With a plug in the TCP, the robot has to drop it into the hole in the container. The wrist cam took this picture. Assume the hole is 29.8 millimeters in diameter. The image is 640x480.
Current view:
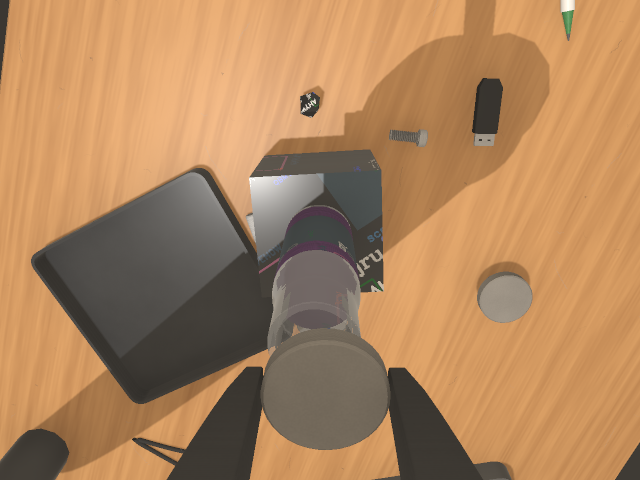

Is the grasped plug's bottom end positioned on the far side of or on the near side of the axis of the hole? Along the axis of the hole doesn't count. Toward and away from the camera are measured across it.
near side
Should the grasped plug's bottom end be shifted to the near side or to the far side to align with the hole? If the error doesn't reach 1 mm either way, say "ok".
far side
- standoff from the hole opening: 11.2 mm
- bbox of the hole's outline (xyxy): [274, 309, 353, 378]
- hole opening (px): [314, 344]
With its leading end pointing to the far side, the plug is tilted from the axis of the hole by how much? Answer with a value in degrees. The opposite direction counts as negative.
0
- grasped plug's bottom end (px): [325, 356]
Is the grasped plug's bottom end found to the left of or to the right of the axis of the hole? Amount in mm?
4.2 mm right
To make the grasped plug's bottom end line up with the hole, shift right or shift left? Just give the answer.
left
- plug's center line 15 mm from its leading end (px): [325, 380]
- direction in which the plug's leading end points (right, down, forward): [0.01, -0.32, 0.95]
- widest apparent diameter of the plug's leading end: 63 px
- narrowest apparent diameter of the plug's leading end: 55 px
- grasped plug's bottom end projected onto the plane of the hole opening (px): [325, 339]
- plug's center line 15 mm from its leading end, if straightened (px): [325, 381]
